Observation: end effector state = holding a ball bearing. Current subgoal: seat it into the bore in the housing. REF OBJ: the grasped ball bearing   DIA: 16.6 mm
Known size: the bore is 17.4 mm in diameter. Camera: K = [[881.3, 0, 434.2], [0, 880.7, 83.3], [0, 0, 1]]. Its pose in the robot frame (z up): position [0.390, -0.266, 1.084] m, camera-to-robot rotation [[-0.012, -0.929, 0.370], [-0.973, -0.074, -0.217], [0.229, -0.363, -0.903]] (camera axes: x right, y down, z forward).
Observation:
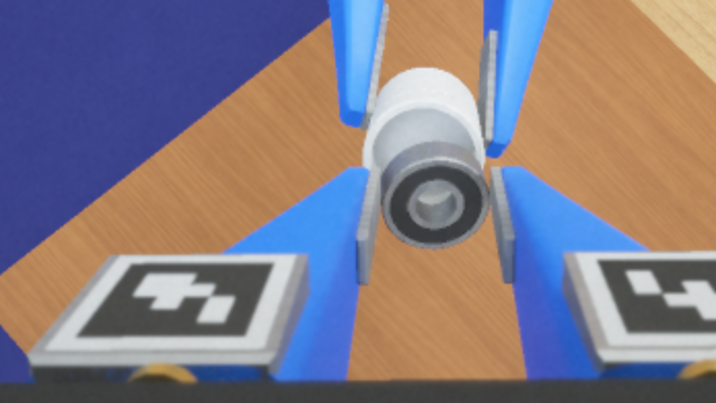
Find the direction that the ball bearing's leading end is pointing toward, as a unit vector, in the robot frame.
[0.74, -0.06, -0.67]
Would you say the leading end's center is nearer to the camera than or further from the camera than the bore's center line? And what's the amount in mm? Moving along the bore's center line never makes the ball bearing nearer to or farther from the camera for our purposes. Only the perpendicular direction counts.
further, 1.8 mm
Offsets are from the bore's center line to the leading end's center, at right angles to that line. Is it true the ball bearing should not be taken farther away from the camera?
Yes
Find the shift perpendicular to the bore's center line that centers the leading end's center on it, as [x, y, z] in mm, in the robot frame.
[1.5, 1.7, 0.7]
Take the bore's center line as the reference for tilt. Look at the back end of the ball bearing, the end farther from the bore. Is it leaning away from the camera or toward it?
Away
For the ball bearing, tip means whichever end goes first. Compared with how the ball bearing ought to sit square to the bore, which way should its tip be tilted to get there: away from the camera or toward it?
Away from the camera
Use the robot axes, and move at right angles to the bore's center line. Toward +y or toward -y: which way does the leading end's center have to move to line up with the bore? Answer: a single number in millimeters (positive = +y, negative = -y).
1.7
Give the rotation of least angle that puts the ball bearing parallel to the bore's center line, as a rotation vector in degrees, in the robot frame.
[-5, 11, -6]
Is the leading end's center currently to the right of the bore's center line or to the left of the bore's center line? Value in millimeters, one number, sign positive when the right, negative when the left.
1.5
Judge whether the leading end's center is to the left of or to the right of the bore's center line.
right
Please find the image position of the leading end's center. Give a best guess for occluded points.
(432, 187)
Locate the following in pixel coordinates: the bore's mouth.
(423, 158)
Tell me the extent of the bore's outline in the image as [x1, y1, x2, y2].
[371, 107, 476, 207]
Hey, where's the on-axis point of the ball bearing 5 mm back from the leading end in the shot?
(436, 205)
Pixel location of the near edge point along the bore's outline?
(424, 107)
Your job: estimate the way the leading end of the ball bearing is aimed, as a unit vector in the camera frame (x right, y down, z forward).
[-0.11, -0.44, 0.89]
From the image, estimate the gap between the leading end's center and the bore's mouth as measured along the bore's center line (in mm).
8.6 mm
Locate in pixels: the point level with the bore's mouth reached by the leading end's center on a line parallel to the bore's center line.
(432, 169)
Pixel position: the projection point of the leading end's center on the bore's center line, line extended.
(423, 176)
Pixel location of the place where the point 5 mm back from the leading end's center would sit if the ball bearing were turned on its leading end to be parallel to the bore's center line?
(432, 198)
